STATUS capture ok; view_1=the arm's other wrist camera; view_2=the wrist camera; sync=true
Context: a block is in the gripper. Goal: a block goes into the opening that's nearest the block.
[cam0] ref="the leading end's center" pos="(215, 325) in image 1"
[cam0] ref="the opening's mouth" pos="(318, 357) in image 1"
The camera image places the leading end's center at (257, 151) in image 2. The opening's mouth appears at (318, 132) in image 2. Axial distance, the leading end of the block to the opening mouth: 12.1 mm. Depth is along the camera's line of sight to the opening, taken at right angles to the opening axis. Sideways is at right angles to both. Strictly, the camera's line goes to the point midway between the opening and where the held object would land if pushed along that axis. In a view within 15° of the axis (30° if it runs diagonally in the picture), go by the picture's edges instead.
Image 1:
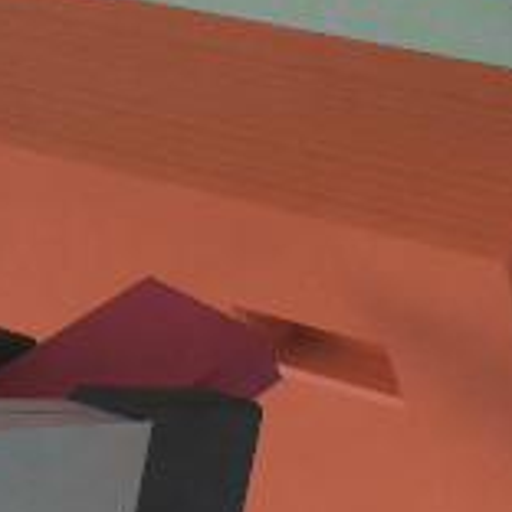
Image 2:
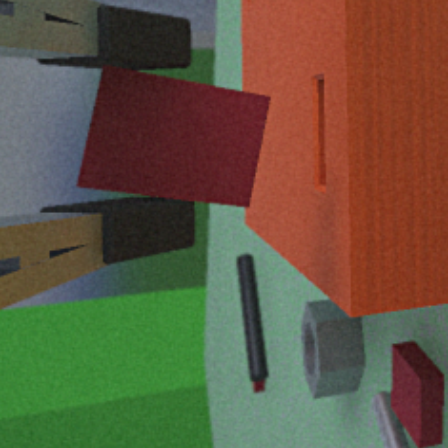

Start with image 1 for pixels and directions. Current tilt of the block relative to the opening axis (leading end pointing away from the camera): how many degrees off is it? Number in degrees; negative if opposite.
-8

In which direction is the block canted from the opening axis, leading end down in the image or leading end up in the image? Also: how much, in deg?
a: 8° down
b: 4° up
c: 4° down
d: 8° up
a

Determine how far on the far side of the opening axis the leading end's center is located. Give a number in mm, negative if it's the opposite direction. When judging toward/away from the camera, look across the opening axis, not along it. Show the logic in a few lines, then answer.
Image 1: leading end at (215, 325), opening at (318, 357)
Image 2: leading end at (257, 151), opening at (318, 132)
Let g be the gap along the axis, d the offset away from image 1's camera, and s the offset downward in image 1
s ≈ -9.2 mm
In image 1 it looks 3.9 mm out along the axis: 0.86 g + 0.51 d + 0.02 s = 3.9
In image 2 it looks 2.6 mm across the axis (down is positive): -0.72 d + 0.69 s = 2.6
Solving: g = 12.1 mm, d = -12.4 mm
=> -12.4

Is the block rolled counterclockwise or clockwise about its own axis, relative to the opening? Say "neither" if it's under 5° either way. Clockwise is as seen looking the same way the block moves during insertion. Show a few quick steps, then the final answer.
Across its leading end, its midline runs from (205, 302) to (225, 348)
Matched to the opening, that would run from (205, 302) to (225, 348)
So it's rolled about 0°
=> neither

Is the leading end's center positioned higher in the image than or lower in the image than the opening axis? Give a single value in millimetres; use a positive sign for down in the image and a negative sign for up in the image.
-9.2
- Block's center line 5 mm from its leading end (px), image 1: (171, 355)
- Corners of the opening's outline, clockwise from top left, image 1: (237, 311), (381, 350), (399, 404), (260, 364)
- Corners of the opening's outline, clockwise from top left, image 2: (313, 80), (322, 77), (324, 188), (315, 185)
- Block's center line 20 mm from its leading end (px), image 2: (102, 127)
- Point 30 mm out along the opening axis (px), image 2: (119, 137)
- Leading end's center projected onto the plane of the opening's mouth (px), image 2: (339, 148)
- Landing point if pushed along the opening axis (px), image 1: (294, 252)

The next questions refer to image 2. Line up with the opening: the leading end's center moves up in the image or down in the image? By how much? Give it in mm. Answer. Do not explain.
Up, 2.7 mm

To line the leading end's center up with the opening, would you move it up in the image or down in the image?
Up
